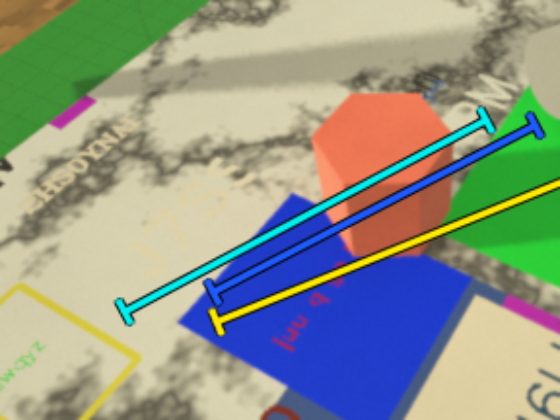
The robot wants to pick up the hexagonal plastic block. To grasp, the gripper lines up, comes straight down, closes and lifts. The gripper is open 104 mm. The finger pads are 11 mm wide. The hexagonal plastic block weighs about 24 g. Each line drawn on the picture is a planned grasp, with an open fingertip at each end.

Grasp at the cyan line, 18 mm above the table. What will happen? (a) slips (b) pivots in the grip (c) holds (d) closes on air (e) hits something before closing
c
